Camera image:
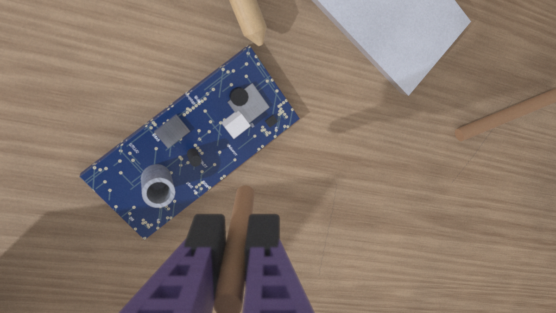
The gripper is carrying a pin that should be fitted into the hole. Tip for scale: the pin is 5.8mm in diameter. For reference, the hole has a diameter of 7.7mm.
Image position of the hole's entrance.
[158, 192]

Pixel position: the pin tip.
[245, 193]

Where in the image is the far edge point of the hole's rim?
[162, 202]

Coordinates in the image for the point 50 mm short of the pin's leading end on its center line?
[229, 296]

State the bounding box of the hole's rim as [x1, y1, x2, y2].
[146, 181, 170, 203]

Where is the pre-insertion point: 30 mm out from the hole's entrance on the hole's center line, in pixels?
[165, 235]

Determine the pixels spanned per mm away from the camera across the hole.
2.8

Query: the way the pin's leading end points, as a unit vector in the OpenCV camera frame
[0.00, -0.35, 0.94]

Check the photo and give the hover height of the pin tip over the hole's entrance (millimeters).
15 mm

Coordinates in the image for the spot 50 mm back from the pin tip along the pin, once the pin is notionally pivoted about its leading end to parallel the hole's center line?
[300, 283]

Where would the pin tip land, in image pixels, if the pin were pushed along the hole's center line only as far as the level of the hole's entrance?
[235, 177]

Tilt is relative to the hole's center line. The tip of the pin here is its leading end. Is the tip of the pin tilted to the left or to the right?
The tip is tilted to the right.

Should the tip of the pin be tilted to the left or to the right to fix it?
The tip should be tilted to the left.

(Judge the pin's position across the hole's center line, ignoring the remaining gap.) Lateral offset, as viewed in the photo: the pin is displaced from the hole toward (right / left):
Right
